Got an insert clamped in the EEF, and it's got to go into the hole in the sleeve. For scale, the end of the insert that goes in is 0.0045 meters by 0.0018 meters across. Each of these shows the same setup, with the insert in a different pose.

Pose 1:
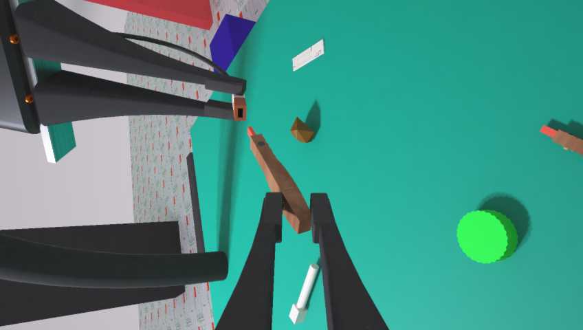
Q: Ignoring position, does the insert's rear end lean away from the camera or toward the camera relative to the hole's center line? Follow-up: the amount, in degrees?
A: Away, 10 deg

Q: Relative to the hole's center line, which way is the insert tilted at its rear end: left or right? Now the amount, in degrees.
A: Right, 12 deg

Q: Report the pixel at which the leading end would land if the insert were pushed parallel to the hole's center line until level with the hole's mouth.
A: x=246, y=117

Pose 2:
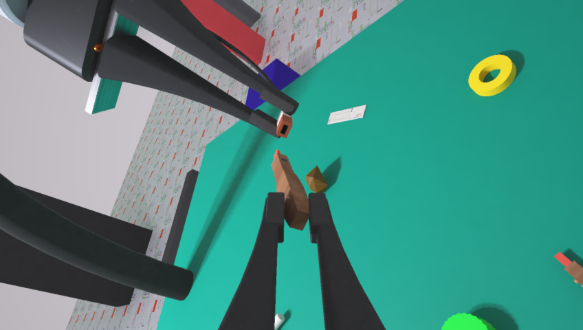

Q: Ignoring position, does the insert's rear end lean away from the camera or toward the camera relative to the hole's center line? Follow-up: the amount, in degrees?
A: Toward, 3 deg

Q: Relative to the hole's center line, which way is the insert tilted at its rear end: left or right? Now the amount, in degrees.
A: Right, 9 deg

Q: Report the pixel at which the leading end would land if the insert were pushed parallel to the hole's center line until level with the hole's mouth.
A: x=277, y=147

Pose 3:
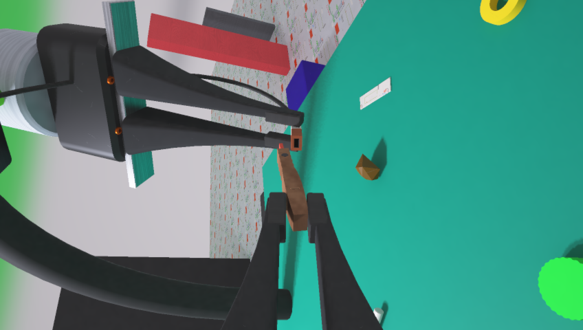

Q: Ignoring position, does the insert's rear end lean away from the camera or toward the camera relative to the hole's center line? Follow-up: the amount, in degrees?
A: Away, 2 deg

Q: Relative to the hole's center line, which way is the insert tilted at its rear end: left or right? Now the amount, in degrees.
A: Right, 8 deg

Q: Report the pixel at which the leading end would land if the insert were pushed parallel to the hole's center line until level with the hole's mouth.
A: x=280, y=141

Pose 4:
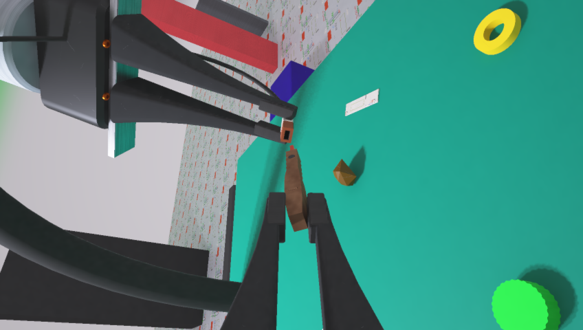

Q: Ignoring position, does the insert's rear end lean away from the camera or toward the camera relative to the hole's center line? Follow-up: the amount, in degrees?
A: 0 deg

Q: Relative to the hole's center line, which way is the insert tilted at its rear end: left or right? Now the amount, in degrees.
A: Right, 1 deg

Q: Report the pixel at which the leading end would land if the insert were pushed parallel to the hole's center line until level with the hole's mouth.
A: x=292, y=140

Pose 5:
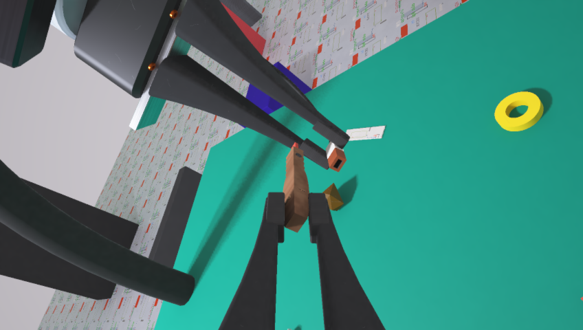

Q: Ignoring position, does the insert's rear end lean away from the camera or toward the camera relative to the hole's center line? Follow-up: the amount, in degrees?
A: Away, 2 deg

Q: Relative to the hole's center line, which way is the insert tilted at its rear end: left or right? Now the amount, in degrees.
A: Left, 1 deg

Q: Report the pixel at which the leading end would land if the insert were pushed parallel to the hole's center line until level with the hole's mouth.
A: x=294, y=145

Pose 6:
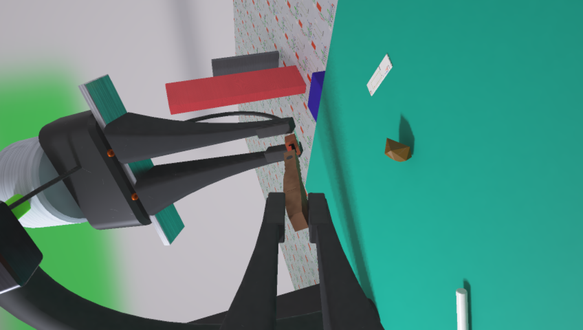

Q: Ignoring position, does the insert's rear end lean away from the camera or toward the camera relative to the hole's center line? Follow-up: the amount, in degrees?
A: Away, 3 deg

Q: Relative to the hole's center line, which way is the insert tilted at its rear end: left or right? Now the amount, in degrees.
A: 0 deg

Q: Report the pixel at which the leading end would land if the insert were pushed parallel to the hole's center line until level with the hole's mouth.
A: x=290, y=149

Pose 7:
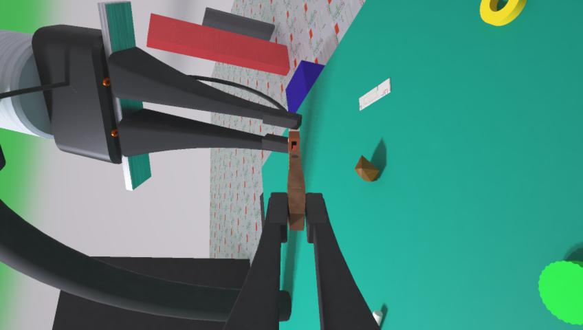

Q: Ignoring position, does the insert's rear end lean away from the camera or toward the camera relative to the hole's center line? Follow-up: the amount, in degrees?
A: 0 deg

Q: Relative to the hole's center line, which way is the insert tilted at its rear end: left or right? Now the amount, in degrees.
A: 0 deg

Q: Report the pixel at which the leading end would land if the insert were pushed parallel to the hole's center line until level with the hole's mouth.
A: x=294, y=145

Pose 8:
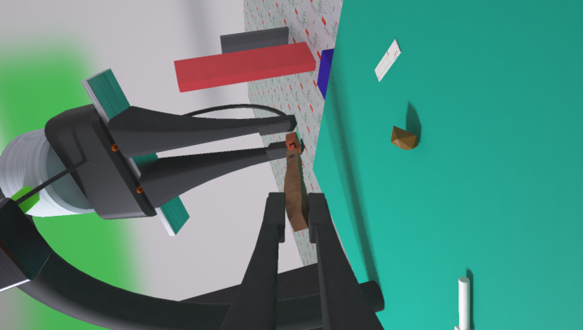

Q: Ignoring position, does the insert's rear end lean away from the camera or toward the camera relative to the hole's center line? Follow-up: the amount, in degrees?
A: Away, 1 deg

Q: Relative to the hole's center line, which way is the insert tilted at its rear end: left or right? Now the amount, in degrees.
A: 0 deg

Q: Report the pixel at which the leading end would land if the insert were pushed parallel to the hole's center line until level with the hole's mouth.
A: x=293, y=148
